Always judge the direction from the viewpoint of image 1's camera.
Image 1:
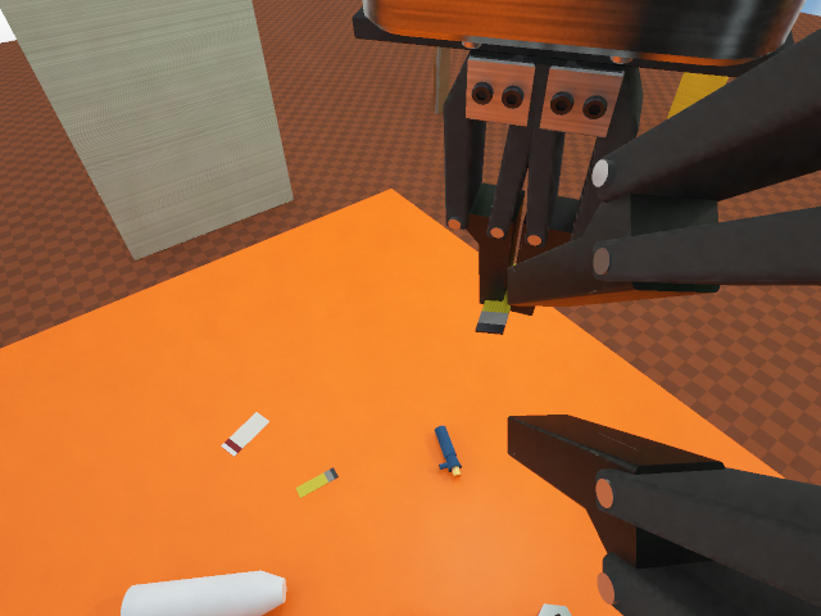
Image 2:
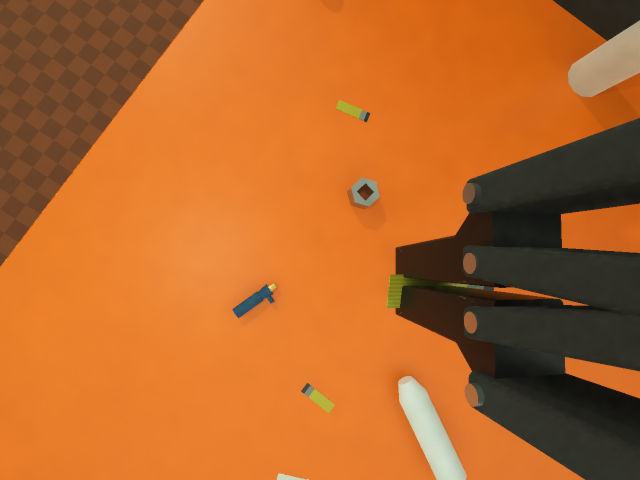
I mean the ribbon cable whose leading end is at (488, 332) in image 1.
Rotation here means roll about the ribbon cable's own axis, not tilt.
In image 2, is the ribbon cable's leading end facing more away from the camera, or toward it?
away

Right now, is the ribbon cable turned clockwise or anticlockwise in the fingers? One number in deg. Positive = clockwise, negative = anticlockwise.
-14

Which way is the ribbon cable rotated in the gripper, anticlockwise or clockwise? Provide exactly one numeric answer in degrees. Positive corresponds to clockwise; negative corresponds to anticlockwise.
-14
